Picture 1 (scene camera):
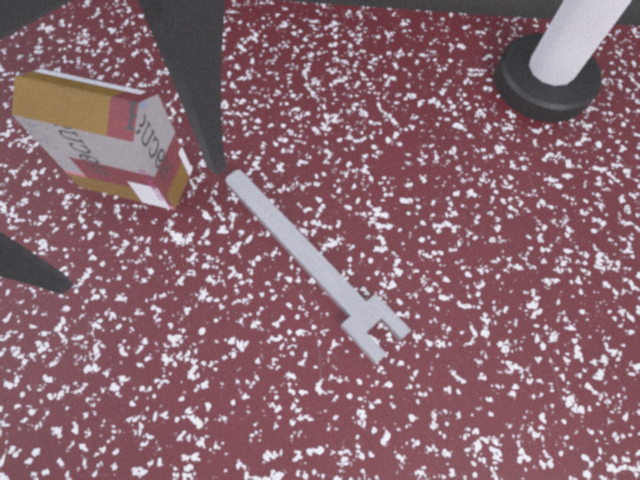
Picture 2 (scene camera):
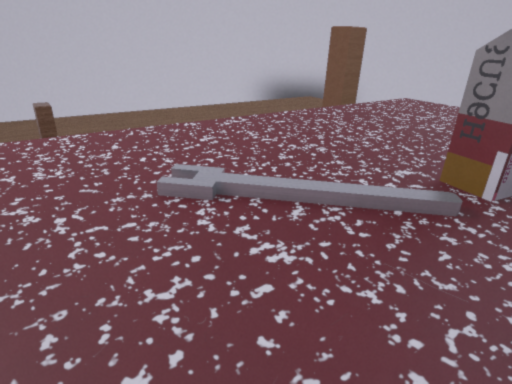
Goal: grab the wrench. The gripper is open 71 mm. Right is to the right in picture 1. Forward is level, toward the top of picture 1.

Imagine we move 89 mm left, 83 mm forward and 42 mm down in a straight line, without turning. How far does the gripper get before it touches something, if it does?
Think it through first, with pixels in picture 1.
Path of the gripper's tip: [145, 222] to [34, 121]
Height above the table: 153 mm to 111 mm
Nothing is in the way.
Answer: All the way
